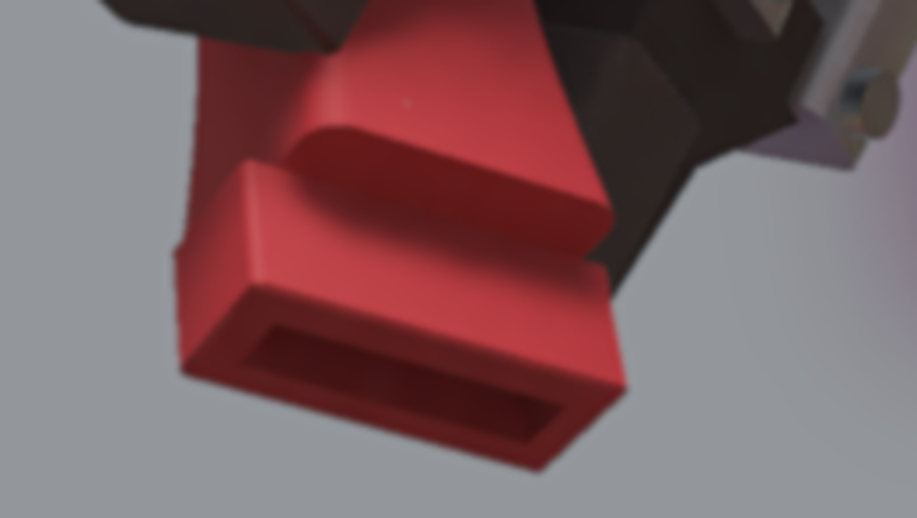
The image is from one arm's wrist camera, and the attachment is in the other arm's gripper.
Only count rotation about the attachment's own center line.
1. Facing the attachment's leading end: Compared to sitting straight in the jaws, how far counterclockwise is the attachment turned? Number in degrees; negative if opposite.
31
